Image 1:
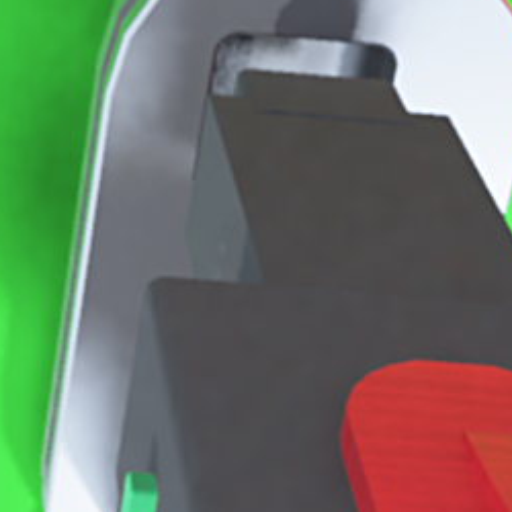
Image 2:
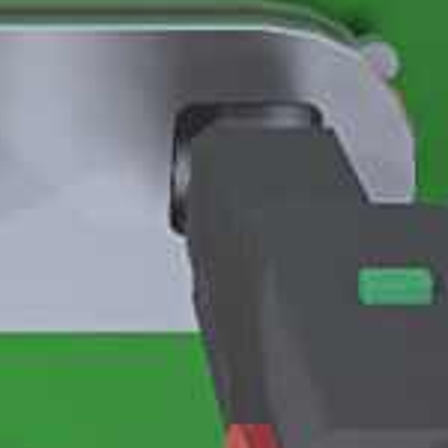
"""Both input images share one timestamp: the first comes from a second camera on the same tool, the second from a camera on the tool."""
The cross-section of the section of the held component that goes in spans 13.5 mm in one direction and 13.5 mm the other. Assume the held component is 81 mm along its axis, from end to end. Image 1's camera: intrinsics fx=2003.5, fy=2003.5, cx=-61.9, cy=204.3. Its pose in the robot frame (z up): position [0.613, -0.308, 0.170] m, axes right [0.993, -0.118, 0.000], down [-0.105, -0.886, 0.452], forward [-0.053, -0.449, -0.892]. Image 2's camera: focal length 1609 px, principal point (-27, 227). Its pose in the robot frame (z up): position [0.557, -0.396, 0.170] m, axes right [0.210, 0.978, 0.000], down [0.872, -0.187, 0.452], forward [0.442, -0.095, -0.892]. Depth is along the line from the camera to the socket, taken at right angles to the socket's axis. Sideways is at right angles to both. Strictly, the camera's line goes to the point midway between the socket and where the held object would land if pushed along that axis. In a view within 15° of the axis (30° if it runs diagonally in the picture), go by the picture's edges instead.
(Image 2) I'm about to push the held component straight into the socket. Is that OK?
Yes. It's lined up and straight, so guide it straight in.

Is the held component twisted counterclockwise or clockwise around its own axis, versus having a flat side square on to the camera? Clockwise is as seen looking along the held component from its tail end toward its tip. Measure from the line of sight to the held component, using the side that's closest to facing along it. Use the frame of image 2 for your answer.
Clockwise
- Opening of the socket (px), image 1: (294, 121)
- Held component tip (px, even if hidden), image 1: (302, 144)
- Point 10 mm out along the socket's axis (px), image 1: (313, 172)
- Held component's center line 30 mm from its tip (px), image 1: (371, 324)
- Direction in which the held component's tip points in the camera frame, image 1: [0.00, -0.45, 0.89]
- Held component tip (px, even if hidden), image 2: (251, 189)
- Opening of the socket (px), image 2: (244, 171)
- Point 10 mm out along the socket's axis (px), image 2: (259, 212)
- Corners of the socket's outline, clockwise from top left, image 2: (179, 107), (320, 107), (307, 233), (171, 233)
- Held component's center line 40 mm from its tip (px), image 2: (325, 398)
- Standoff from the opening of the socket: 4.6 mm
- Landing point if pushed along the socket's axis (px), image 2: (244, 171)
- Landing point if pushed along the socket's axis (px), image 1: (294, 121)
